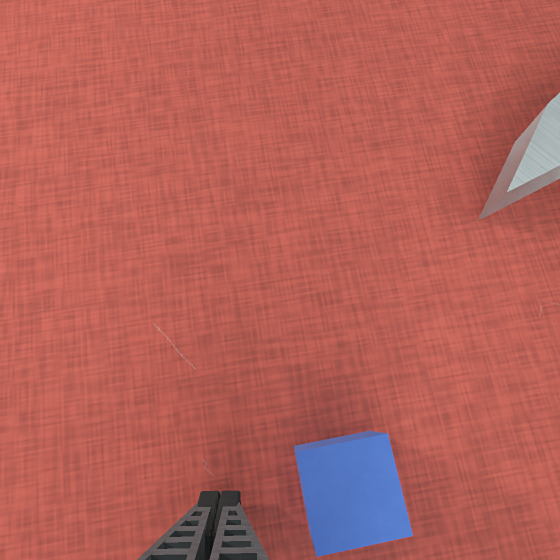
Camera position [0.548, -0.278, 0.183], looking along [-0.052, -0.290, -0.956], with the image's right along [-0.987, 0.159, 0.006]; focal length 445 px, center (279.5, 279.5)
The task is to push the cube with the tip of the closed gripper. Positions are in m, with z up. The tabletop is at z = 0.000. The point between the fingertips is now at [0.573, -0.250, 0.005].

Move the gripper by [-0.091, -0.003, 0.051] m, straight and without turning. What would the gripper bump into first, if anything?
The cube
